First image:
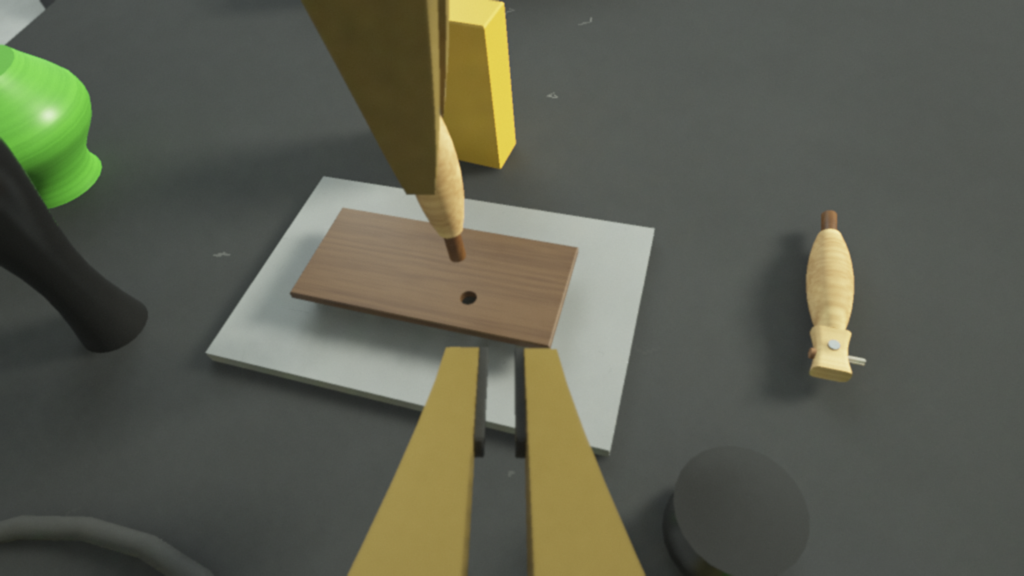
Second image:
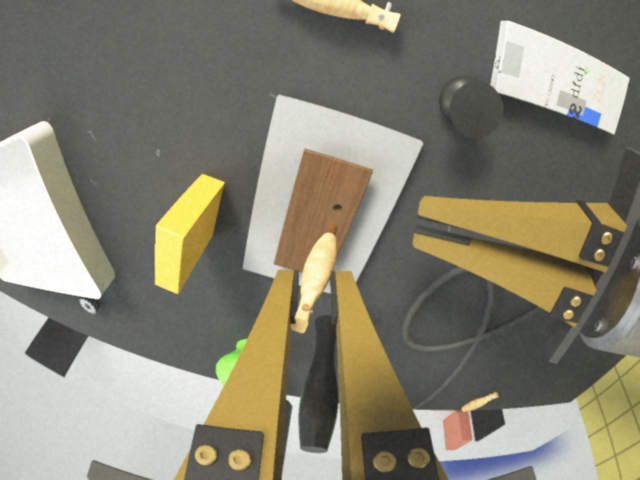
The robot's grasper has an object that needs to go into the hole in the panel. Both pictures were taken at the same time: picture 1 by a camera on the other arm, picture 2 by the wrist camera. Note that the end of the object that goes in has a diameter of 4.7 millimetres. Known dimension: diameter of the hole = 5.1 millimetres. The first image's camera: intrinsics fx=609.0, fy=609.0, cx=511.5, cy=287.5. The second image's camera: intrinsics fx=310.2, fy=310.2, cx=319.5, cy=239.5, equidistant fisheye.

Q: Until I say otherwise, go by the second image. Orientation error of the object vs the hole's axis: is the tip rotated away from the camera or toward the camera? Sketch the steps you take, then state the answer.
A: Tip at (333, 226)
50 mm back along its center line: (306, 303)
If it were straight, that would be at (325, 299)
The difference has a component of 7.6 px away from the camera
At about 1.7 px/mm, that's 7.6 / 1.7 = 4.5 mm
Its tail end leans asin(4.5 / 50) = 5° that way, so its tip points toward the camera
Answer: toward

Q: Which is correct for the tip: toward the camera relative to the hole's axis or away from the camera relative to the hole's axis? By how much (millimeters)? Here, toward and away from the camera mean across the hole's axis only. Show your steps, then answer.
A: The second image: tip at (333, 226), hole at (337, 208)
The first image: tip at (458, 257), hole at (468, 297)
Let g be the gap along the axis, d the offset away from the second image's camera, and s the offset to the right in the second image
s ≈ -1.2 mm
In the second image it looks 9.5 mm out along the axis: 0.51 g + 0.86 d + 0.01 s = 9.5
In the first image it looks -0.4 mm across the axis (right is positive): -0.96 d - 0.27 s = -0.4
Solving: g = 17.4 mm, d = 0.8 mm
Answer: away, 0.8 mm

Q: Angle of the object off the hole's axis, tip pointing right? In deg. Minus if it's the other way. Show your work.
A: Tip at (333, 226)
50 mm back along its center line: (306, 303)
If it were straight, that would be at (325, 299)
The difference has a component of 18.8 px left
At about 2.57 px/mm, that's 18.8 / 2.57 = 7.3 mm
Its tail end leans asin(7.3 / 50) = 8° that way, so its tip points right
Answer: +8

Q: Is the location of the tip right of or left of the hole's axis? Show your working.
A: Tip at (333, 226), hole at (337, 208)
Gap along the axis ≈ 17.3 mm
Pushed straight in, it lands at (335, 209)
Its miss has a component of 2.1 px left
Scale that way ≈ 1.81 px/mm
Offset = 2.1 / 1.81 = 1.2 mm
Answer: left
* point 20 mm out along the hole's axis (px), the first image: (459, 253)
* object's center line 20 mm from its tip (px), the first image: (441, 197)
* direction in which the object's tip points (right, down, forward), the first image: [0.15, 0.71, 0.69]
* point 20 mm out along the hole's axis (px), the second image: (335, 228)
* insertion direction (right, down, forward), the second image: [0.09, -0.59, 0.80]
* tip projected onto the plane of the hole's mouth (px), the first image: (466, 294)

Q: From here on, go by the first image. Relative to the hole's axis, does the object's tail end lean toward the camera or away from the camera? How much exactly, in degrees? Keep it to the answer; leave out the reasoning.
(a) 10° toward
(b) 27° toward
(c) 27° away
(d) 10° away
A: d

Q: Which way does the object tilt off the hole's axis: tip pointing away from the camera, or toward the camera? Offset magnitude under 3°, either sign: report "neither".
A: toward
